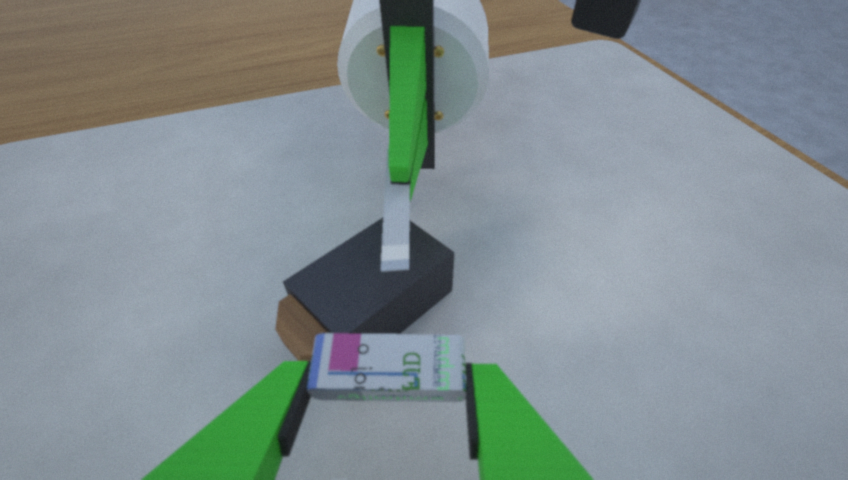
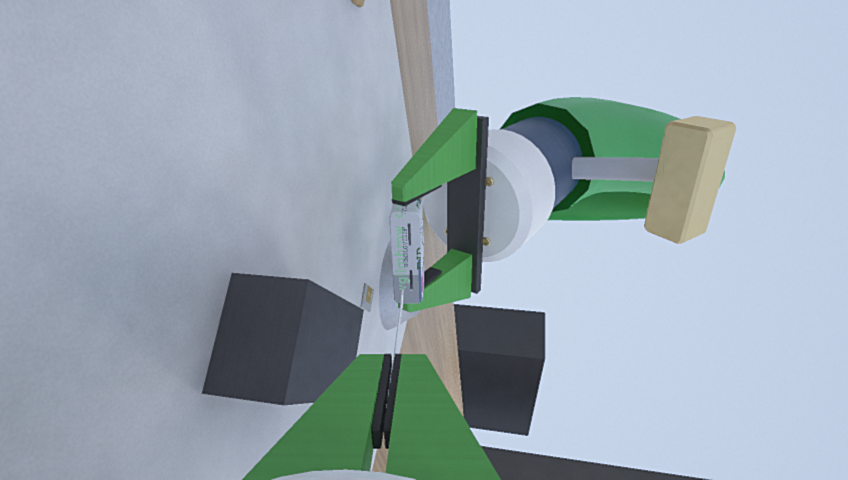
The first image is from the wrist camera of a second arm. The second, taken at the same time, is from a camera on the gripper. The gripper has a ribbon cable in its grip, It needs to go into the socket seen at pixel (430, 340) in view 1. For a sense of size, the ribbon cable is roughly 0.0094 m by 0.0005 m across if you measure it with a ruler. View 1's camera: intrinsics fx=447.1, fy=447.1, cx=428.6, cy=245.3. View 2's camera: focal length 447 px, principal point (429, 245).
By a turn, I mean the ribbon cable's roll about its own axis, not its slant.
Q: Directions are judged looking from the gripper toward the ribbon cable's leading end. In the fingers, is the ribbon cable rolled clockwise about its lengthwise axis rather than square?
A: Yes
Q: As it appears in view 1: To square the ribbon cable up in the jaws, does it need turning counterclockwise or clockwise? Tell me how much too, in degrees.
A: Clockwise, 6°
